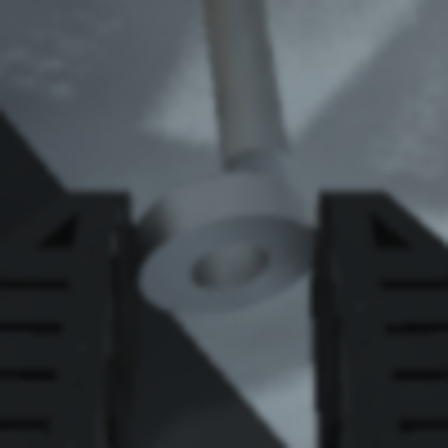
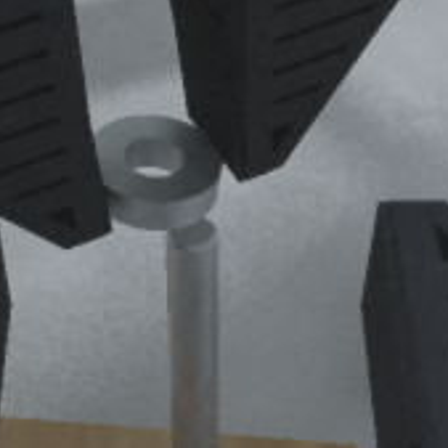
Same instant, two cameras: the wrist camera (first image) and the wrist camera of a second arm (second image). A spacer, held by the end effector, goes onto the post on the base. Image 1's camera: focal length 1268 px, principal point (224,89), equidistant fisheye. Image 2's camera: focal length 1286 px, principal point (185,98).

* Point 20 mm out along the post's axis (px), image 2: (190,96)
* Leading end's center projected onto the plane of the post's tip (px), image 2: (152,229)
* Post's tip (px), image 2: (191,230)
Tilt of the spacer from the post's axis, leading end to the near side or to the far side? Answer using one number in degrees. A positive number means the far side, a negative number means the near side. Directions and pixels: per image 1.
-3
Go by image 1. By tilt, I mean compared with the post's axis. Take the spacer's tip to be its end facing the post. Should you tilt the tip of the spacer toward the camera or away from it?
away
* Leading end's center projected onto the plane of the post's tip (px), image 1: (212,163)
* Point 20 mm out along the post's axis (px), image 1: (284,362)
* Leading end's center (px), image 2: (151,186)
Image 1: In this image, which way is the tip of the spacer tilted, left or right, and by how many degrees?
Left, 6 degrees
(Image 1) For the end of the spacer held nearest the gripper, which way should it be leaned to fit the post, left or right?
left
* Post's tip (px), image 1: (257,173)
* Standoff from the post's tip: 7 mm
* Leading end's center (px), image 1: (219,224)
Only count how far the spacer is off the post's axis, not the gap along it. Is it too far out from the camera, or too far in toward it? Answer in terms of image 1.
Too far in toward the camera, 2 mm.
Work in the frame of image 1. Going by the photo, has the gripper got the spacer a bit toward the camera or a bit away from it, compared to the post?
A bit toward the camera, 2 mm.
